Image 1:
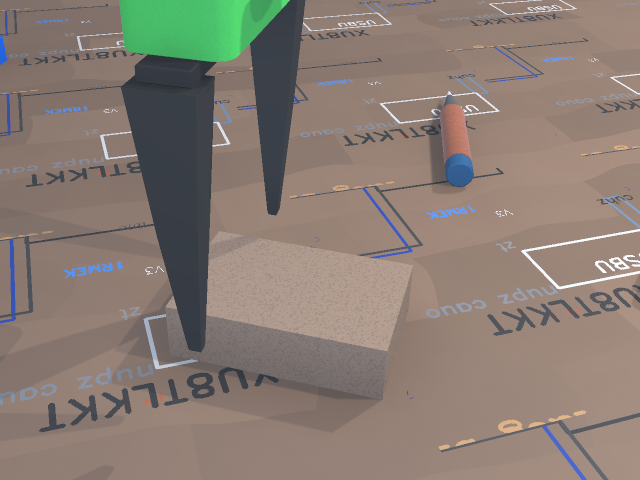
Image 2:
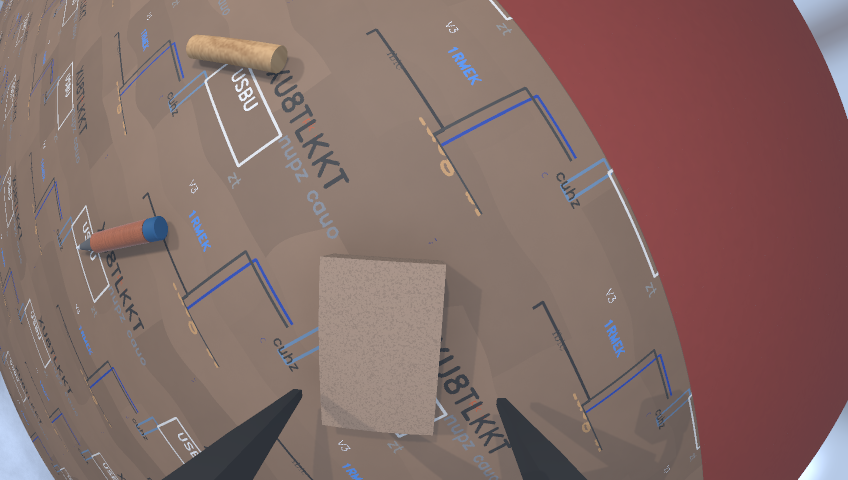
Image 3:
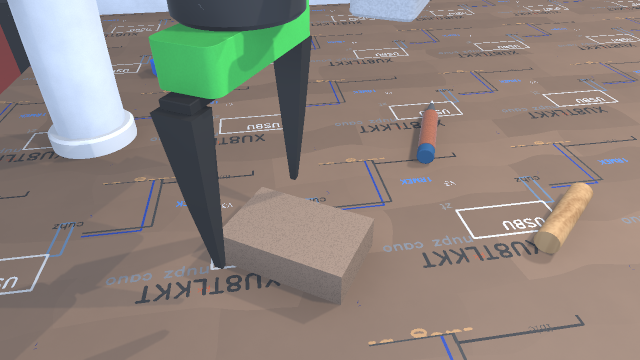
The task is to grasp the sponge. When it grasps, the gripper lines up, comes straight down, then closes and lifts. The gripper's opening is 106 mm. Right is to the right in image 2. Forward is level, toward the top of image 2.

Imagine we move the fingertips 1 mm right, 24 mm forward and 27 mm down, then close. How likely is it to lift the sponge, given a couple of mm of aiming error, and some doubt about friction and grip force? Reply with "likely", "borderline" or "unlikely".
likely

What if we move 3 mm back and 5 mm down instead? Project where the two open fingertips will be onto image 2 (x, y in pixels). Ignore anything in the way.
[305, 394] and [494, 402]

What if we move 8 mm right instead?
[315, 394] and [511, 400]

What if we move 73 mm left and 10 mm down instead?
[206, 370] and [363, 394]

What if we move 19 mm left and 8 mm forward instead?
[269, 376] and [461, 390]
